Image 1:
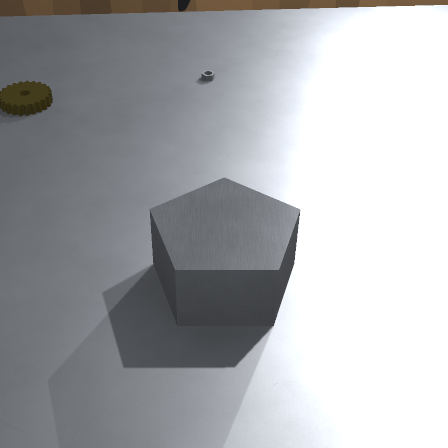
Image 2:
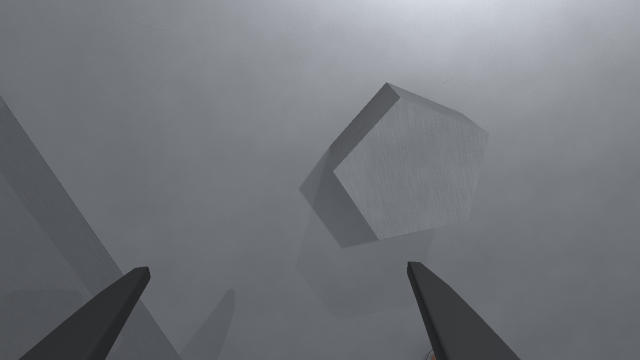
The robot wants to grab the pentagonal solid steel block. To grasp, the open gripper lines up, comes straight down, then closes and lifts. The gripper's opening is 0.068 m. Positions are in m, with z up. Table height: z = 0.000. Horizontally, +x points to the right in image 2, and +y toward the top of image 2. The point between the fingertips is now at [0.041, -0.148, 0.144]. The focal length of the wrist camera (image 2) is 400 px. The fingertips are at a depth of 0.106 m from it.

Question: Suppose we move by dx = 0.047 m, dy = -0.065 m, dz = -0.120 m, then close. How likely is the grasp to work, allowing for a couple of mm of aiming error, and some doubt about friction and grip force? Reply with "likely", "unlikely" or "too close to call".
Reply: unlikely

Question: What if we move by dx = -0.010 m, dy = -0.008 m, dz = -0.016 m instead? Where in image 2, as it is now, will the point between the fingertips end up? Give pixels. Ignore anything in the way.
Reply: [252, 259]

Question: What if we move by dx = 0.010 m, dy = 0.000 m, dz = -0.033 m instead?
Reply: [314, 209]
